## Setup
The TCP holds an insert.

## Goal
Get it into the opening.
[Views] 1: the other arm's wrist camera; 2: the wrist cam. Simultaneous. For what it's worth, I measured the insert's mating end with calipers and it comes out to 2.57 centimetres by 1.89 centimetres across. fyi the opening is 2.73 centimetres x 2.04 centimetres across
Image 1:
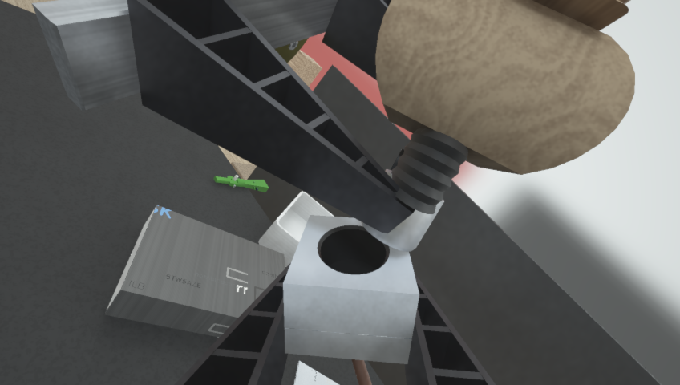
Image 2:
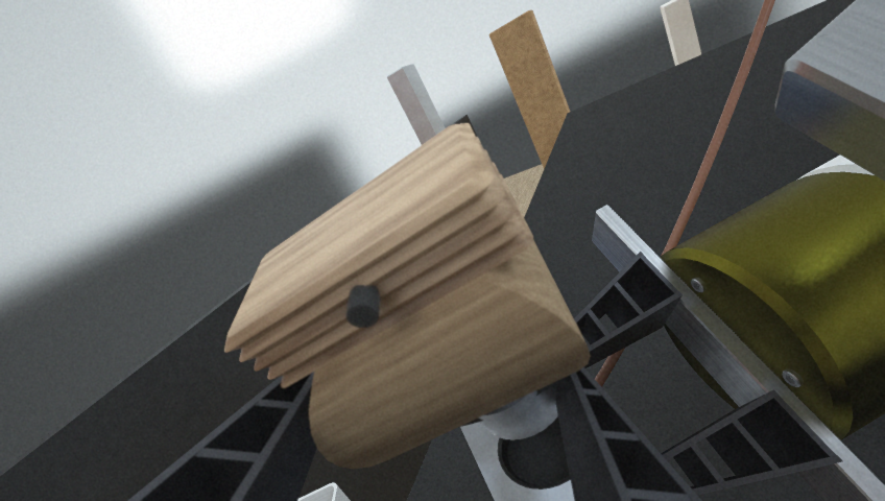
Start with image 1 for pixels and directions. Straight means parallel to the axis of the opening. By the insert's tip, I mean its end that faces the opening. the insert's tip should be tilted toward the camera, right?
no
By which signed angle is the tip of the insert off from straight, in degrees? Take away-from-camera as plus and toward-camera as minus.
-11.2°
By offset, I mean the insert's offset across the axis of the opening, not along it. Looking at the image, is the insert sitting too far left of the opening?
No
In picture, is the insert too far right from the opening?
Yes
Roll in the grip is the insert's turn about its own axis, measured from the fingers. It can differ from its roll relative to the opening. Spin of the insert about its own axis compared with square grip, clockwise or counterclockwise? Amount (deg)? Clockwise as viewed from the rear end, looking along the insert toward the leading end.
counterclockwise, 12.2°
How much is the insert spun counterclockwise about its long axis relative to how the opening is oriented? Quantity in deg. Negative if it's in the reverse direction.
-10.3
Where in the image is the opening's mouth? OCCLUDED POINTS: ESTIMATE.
x=353, y=246
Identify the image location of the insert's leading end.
x=387, y=232
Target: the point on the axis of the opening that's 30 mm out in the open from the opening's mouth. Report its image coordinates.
x=359, y=151
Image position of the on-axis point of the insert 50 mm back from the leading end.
x=477, y=76
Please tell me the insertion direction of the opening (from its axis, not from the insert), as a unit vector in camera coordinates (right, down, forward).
[-0.05, 0.93, 0.37]
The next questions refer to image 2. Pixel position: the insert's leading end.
x=525, y=406
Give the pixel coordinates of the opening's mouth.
x=545, y=441
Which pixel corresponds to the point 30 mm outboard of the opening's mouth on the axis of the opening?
x=536, y=429
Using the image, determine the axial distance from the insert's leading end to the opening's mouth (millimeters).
5.9 mm
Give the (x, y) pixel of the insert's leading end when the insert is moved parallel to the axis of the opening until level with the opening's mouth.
x=527, y=409
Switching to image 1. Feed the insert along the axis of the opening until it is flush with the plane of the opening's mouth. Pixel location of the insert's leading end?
x=385, y=249
